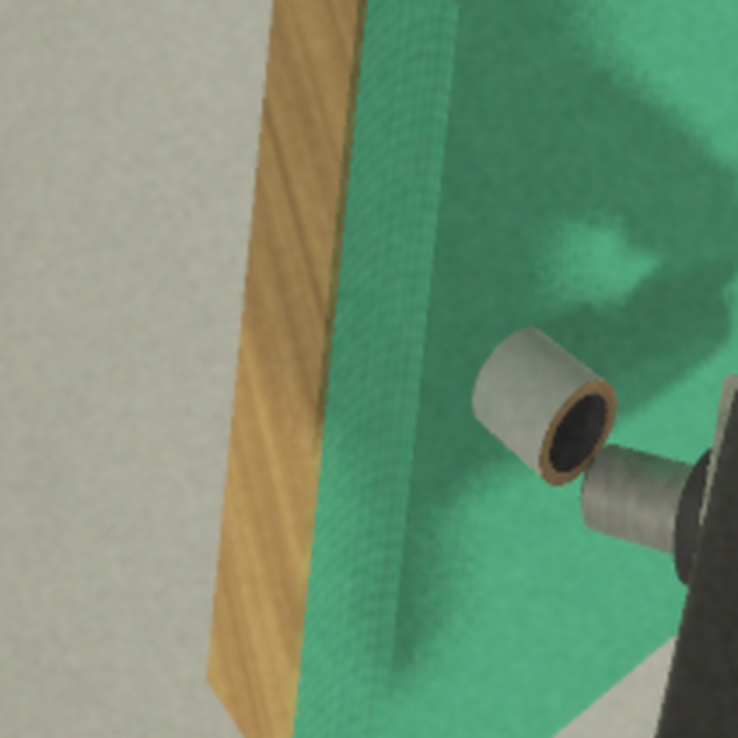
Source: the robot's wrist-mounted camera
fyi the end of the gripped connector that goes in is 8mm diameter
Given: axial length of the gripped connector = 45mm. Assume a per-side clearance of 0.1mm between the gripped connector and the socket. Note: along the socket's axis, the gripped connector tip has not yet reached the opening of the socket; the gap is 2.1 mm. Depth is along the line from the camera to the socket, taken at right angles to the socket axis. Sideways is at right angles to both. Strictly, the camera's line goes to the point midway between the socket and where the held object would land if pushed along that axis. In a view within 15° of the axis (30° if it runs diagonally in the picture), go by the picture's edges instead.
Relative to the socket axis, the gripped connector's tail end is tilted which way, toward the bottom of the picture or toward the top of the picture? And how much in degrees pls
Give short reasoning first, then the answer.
Leading end at (594, 483)
10 mm back along its center line: (671, 505)
If it were straight, that would be at (655, 537)
The difference has a component of 34.8 px toward the top of the picture
At about 11.33 px/mm, that's 34.8 / 11.33 = 3.1 mm
Its tail end leans asin(3.1 / 10) = 18° that way, so its leading end points toward the bottom of the picture
So: Up, 18°

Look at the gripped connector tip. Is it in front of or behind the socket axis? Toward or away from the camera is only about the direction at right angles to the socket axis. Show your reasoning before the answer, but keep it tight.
Leading end at (594, 483), socket at (578, 432)
Gap along the axis ≈ 2.1 mm
Pushed straight in, it lands at (582, 473)
Its miss has a component of 25.4 px away from the viewer
Scale that way ≈ 5.31 px/mm
Offset = 25.4 / 5.31 = 4.8 mm
So: Behind

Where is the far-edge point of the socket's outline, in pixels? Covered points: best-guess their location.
(595, 446)

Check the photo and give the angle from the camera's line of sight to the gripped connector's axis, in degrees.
59°

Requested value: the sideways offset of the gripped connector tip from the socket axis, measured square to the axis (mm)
5.5 mm
